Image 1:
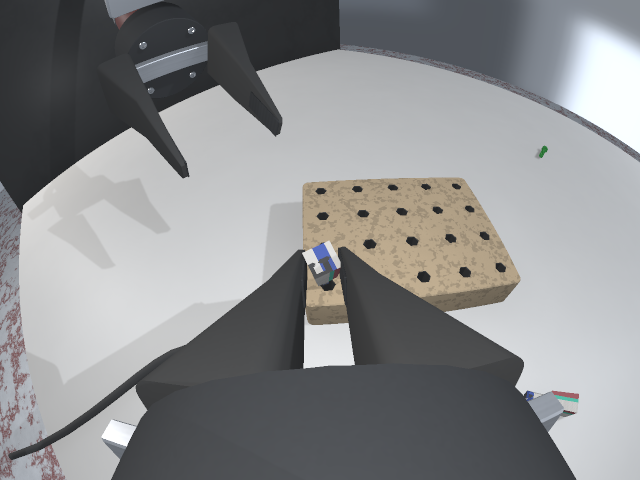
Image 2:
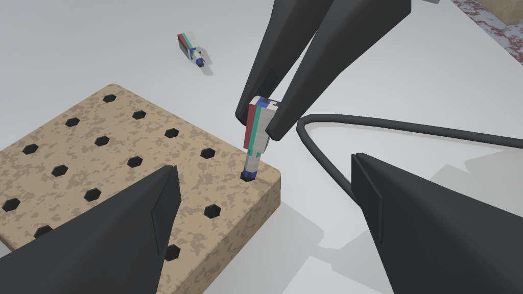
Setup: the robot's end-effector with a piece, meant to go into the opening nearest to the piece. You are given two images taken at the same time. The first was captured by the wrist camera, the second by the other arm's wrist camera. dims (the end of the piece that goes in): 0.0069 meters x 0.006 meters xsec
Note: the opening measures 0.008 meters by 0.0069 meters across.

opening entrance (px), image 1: (327, 284)
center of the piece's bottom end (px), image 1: (323, 279)
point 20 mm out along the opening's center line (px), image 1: (327, 262)
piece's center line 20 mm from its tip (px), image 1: (323, 271)
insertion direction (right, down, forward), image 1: [0.05, 0.67, 0.74]
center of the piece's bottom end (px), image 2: (249, 175)
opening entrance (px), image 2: (248, 175)
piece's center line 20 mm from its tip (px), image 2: (257, 140)
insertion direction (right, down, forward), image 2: [0.03, 0.71, 0.71]
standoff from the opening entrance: 3.2 mm
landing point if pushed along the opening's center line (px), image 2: (249, 179)
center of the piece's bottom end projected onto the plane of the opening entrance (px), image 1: (324, 282)
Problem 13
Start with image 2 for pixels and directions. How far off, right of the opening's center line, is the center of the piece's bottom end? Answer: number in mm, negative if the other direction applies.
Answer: 0.7
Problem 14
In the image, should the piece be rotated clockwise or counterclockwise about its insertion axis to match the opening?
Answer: clockwise
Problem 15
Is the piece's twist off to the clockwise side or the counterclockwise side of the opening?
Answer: counterclockwise
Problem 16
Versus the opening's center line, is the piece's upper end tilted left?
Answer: no
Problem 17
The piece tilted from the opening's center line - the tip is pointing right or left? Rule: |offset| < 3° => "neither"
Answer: left
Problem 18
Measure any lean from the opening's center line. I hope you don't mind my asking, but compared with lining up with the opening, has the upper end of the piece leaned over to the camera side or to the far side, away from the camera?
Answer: Far side
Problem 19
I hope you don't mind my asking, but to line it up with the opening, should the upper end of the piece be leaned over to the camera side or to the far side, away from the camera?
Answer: Camera side
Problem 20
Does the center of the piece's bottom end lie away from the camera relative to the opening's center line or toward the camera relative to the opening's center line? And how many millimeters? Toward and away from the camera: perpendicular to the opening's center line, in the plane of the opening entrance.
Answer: 2.4 mm toward
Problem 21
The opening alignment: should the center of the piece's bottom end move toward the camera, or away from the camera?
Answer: away
